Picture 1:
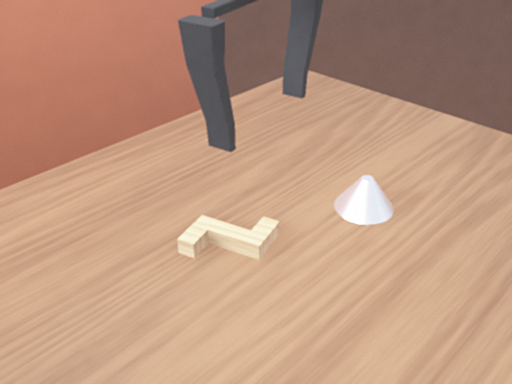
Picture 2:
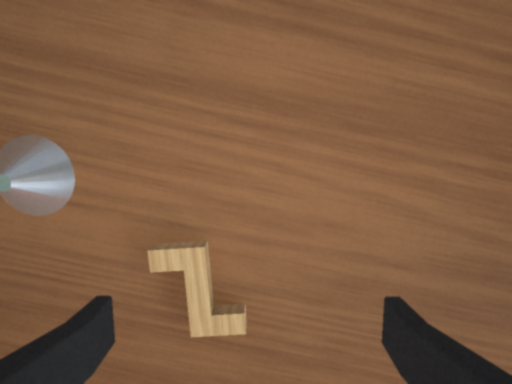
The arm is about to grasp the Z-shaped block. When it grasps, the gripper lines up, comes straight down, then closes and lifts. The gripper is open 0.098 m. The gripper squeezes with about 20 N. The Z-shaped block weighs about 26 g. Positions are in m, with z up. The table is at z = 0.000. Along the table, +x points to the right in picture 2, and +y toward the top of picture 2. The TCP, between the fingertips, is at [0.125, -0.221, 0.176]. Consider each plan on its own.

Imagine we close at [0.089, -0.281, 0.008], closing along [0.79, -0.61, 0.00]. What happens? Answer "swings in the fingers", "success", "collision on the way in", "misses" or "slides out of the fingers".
collision on the way in

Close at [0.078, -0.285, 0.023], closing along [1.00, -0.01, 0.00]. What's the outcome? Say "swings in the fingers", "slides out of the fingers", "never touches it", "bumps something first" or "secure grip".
never touches it

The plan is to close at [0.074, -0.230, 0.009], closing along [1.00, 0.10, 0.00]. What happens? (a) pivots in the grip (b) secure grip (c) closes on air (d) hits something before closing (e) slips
c

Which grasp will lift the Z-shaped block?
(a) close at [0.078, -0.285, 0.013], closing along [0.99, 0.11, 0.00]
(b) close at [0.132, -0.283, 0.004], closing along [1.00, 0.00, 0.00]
(a)
